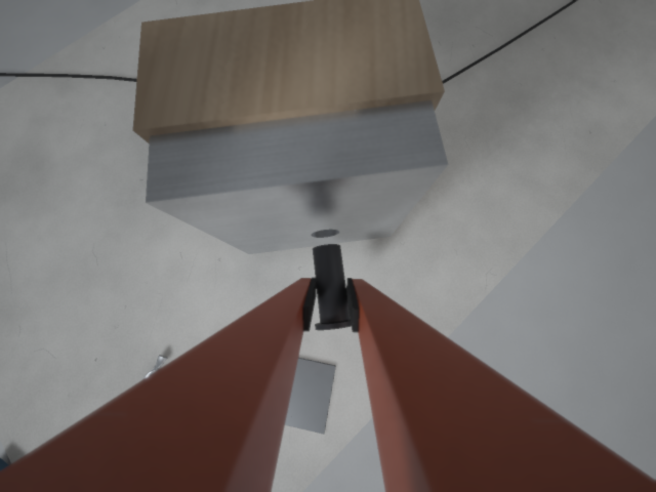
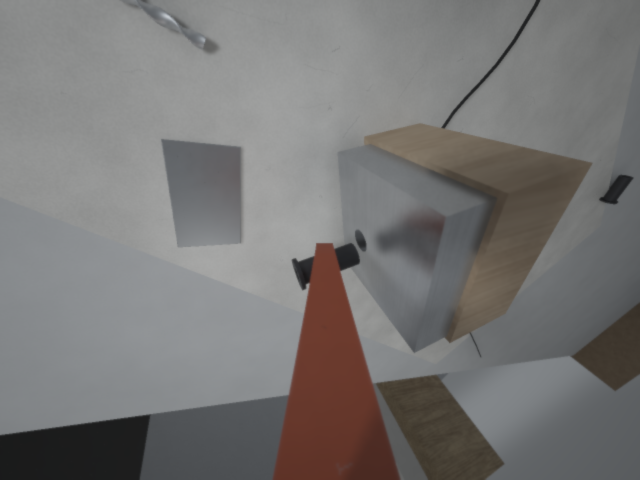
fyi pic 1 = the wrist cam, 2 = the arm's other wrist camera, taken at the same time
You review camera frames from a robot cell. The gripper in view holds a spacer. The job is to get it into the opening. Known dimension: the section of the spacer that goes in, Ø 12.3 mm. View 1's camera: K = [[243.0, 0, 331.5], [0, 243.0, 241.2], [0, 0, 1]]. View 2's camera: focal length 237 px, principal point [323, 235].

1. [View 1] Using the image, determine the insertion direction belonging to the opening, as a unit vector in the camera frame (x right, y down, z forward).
[-0.12, -0.97, 0.23]

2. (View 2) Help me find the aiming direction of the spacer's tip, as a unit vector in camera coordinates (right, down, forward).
[0.92, -0.31, 0.24]

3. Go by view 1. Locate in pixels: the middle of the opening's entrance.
[325, 233]

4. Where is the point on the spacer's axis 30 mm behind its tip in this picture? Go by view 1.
[335, 320]

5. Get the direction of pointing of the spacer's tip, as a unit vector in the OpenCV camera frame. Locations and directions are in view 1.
[-0.12, -0.97, 0.23]

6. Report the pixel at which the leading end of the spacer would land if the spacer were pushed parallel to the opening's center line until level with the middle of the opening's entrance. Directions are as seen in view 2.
[368, 248]

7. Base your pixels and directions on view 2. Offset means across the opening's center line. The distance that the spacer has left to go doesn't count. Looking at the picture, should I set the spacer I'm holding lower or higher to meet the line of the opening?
higher

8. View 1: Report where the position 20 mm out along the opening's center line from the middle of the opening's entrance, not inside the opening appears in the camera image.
[330, 276]

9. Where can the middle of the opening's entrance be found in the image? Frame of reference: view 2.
[360, 240]

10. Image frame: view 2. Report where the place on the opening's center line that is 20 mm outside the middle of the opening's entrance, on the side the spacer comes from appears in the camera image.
[328, 251]

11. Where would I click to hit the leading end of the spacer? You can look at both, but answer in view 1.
[326, 247]

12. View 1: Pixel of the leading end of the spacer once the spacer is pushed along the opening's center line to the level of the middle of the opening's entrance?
[324, 228]

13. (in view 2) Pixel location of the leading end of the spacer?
[354, 253]

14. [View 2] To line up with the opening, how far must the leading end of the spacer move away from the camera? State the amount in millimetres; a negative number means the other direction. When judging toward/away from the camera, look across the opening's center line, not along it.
6

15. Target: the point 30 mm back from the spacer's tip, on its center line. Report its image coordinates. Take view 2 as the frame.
[301, 273]
